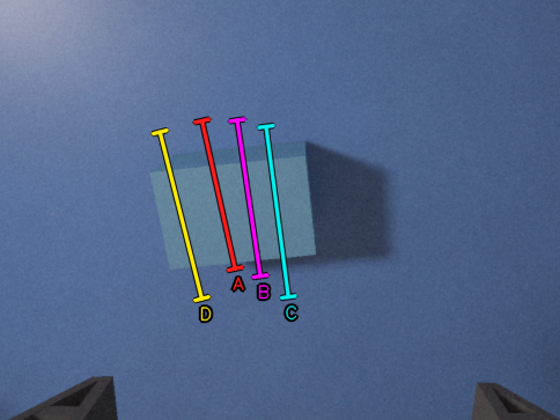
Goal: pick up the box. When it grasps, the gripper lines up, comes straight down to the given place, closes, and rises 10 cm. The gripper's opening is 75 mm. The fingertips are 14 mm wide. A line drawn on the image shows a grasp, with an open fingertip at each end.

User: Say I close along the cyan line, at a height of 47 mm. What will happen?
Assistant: The fingers miss it, and close on air.
